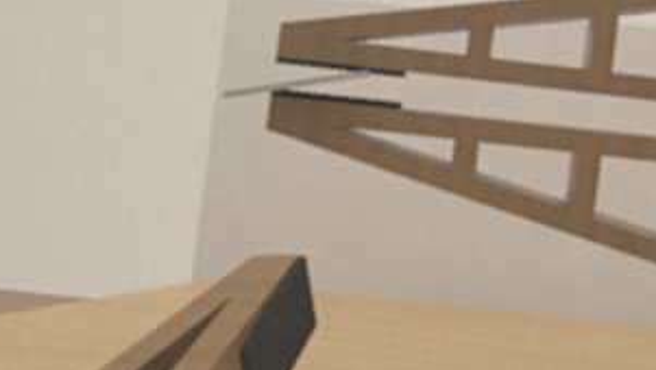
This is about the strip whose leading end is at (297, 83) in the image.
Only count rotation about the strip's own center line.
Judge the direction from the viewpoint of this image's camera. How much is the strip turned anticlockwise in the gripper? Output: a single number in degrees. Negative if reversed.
16
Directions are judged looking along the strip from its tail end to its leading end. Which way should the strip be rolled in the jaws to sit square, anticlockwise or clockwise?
anticlockwise
